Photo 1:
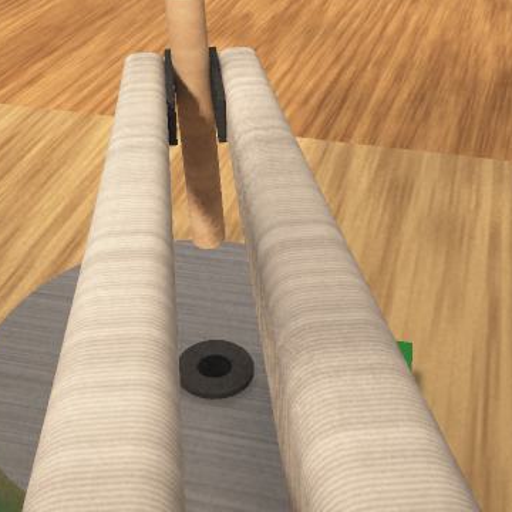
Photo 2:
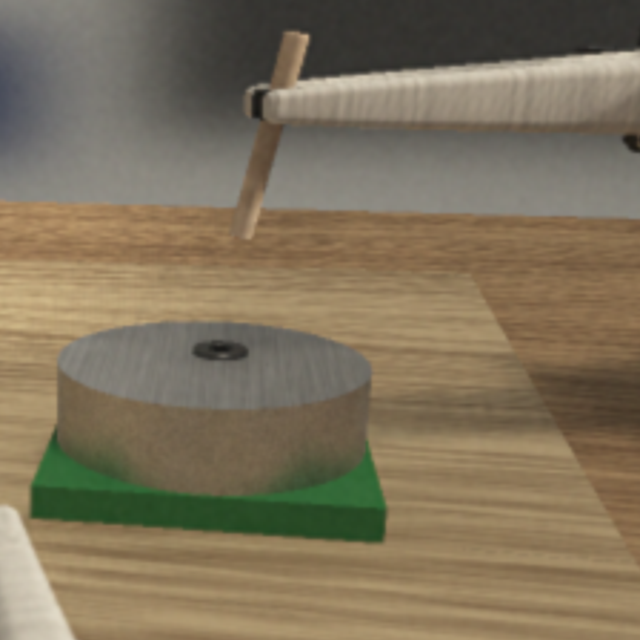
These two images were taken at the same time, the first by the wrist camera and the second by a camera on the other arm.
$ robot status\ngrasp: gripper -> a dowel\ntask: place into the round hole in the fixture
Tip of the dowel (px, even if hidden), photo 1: [208, 238]
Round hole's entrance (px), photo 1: [214, 364]
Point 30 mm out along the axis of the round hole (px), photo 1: [208, 230]
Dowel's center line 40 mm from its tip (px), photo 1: [190, 58]
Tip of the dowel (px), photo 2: [239, 236]
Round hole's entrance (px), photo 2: [220, 347]
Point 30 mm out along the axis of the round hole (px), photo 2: [225, 240]
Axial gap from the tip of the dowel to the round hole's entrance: 30.8 mm
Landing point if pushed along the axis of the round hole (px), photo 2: [234, 347]
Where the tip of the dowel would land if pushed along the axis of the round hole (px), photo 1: [214, 378]
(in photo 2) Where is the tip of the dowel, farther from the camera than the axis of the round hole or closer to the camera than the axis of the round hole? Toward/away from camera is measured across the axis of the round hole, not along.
Farther
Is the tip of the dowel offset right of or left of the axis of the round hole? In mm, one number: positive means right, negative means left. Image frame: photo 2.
+3.7
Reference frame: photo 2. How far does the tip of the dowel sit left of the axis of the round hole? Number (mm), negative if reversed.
-3.7
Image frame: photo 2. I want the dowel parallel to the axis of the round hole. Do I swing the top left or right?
Left
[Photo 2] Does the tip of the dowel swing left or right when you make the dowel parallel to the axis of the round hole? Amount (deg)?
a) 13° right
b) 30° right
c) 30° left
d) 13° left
a
